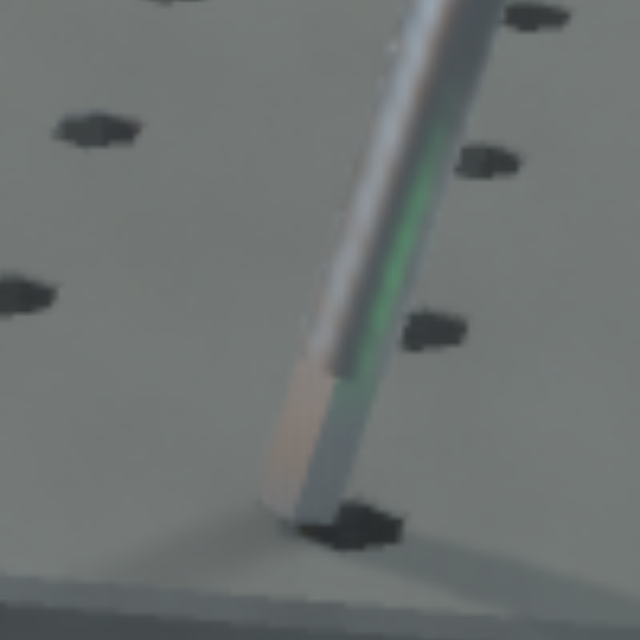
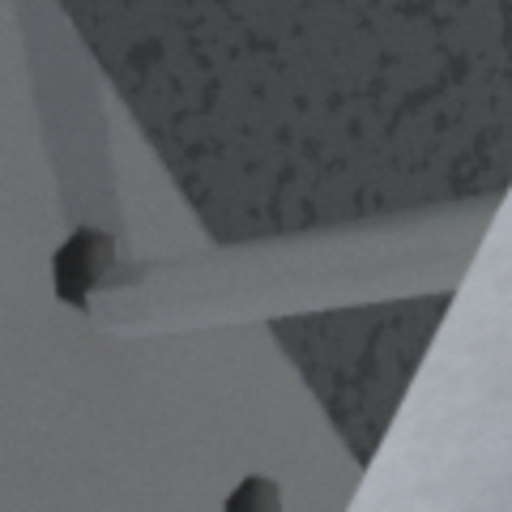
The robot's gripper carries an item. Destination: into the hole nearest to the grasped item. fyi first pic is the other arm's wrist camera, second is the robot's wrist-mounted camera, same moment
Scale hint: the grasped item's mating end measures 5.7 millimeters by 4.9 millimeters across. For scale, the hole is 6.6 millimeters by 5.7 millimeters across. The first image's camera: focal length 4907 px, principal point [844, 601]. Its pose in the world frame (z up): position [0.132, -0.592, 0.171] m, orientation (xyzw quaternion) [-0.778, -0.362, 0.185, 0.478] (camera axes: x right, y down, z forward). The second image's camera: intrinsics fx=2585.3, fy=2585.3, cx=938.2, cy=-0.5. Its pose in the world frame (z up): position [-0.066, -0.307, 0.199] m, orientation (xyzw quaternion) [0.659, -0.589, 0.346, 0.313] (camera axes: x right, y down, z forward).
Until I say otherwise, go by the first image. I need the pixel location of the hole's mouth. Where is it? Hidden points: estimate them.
[352, 524]
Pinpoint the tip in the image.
[295, 506]
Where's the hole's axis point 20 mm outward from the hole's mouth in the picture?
[356, 215]
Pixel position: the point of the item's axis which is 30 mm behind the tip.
[440, 50]
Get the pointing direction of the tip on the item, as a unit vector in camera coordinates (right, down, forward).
[-0.32, 0.86, 0.41]
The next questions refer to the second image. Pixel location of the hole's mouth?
[88, 268]
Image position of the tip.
[116, 303]
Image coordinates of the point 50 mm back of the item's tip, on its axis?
[474, 242]
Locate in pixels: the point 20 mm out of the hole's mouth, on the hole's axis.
[267, 286]
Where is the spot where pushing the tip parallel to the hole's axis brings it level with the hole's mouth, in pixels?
[110, 303]
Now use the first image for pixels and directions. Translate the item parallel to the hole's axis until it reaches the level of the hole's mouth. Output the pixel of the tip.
[295, 518]
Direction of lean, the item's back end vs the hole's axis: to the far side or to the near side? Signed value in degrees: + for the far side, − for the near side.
1
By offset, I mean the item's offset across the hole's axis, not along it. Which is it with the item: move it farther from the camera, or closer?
Move it closer to the camera, 0.7 mm.
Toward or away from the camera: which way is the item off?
Away from the camera
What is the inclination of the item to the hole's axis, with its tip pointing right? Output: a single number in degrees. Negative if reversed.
-16
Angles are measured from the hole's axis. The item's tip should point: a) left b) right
b
